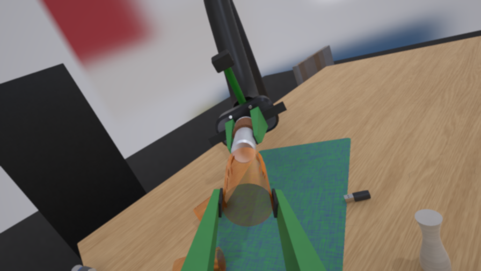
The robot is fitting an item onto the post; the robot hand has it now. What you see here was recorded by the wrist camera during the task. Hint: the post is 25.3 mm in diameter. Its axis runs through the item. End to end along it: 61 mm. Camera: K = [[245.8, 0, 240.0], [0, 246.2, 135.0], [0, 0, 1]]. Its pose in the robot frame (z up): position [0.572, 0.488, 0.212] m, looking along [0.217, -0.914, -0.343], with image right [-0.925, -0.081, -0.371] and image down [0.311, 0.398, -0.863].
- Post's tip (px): (243, 152)
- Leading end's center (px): (245, 163)
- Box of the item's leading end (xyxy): [227, 147, 263, 179]
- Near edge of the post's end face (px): (244, 142)
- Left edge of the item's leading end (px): (227, 162)
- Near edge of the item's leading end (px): (247, 147)
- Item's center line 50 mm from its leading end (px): (247, 196)
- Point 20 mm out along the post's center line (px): (242, 159)
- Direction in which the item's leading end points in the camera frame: [-0.01, -0.35, 0.94]
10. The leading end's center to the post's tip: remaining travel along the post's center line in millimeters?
Unclear from this far: roughly 13 to 39 mm. A closer look would help.
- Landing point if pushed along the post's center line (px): (246, 152)
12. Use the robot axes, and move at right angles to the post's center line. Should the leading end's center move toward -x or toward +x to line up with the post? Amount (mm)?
+x, 2.5 mm
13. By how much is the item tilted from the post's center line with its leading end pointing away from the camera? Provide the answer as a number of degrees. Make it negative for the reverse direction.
-5
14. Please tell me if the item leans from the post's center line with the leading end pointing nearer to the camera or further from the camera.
Nearer
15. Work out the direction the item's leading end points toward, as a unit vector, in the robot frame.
[0.10, -0.99, -0.02]
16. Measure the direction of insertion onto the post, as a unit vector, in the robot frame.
[0.09, -0.99, -0.13]
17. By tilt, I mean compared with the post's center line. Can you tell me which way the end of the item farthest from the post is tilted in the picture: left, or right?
Right
